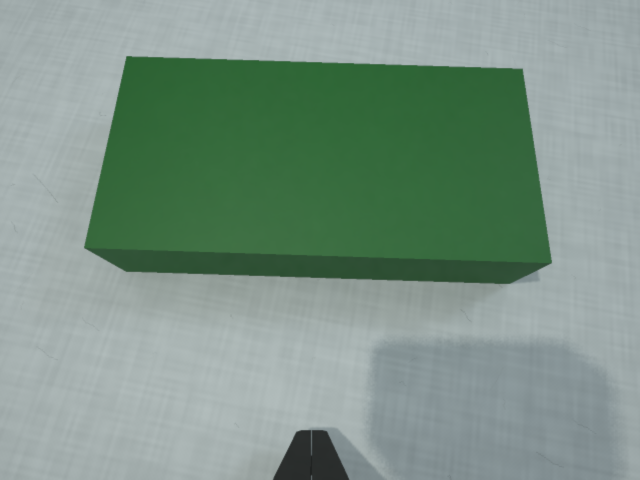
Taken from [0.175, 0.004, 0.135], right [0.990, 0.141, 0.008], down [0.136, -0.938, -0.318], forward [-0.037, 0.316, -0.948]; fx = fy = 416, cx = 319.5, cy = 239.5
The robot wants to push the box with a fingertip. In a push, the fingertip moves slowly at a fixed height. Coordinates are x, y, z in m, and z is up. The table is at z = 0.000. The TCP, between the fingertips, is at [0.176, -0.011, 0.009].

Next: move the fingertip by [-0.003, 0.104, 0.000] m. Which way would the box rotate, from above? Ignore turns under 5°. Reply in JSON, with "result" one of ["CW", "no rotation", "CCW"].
{"result": "CCW"}

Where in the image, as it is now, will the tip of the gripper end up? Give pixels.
[346, 117]

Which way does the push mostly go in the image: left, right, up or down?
up

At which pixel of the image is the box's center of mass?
[320, 171]

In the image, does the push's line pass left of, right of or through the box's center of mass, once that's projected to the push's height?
Right of it

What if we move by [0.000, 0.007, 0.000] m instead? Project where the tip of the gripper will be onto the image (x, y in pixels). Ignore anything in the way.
[315, 411]

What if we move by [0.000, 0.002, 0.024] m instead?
[311, 444]

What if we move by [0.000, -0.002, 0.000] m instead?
[310, 446]

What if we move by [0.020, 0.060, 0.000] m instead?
[402, 242]
